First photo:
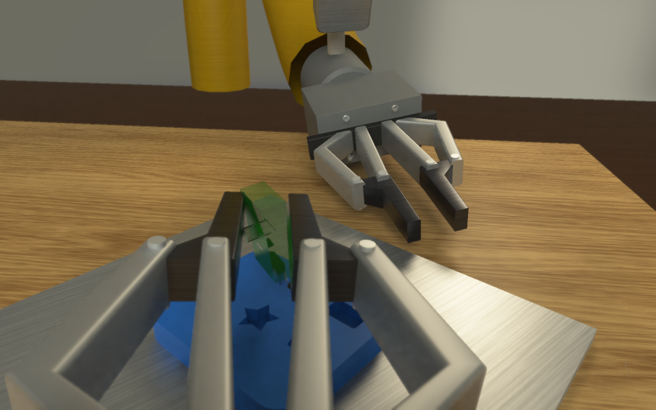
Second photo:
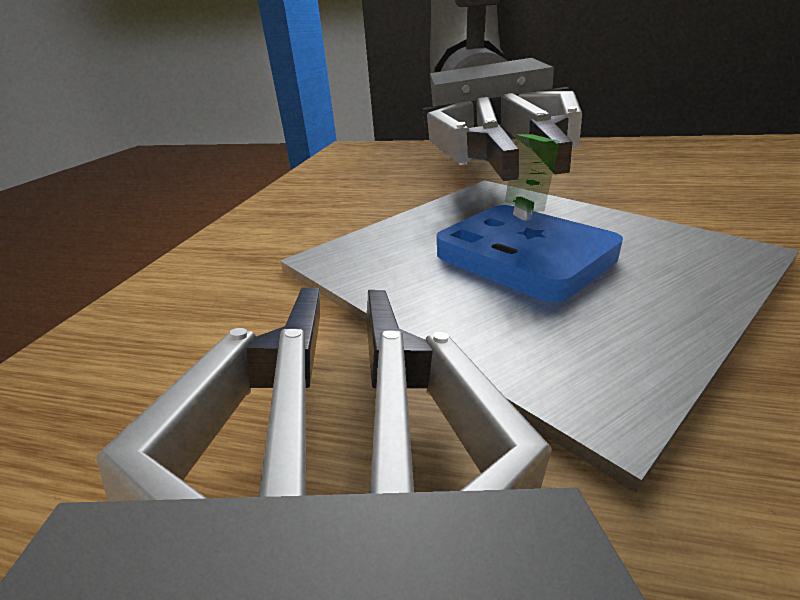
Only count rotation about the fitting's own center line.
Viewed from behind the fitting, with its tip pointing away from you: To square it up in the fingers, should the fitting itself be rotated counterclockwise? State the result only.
No
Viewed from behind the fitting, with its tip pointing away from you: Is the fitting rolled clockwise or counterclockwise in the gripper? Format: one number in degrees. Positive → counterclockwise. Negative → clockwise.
25
